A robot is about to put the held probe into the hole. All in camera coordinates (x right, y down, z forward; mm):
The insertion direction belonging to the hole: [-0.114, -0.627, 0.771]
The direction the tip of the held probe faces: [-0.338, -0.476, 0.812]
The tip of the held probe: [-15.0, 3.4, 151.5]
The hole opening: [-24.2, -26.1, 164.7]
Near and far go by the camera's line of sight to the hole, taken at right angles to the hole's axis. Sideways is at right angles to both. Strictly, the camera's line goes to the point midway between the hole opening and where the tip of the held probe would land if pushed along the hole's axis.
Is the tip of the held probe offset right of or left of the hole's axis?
Right
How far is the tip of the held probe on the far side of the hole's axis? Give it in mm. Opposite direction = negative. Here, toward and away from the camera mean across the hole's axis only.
14
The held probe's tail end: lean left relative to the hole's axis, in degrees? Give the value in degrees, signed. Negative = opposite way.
-12.8
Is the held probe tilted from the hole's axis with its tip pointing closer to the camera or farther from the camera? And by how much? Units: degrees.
Farther, 9.1°
